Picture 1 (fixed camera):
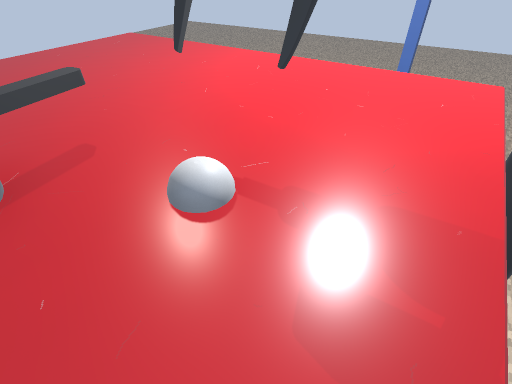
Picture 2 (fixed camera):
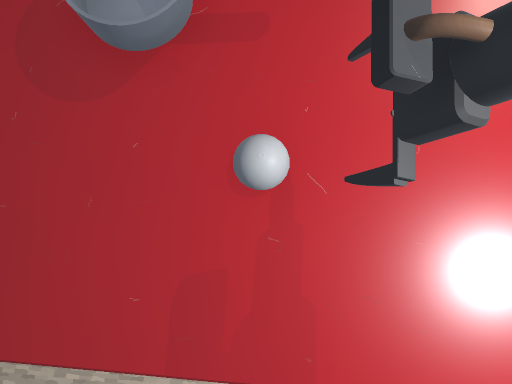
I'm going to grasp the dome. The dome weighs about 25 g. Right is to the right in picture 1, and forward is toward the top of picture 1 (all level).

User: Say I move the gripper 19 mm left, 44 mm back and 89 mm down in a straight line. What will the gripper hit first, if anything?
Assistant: The table
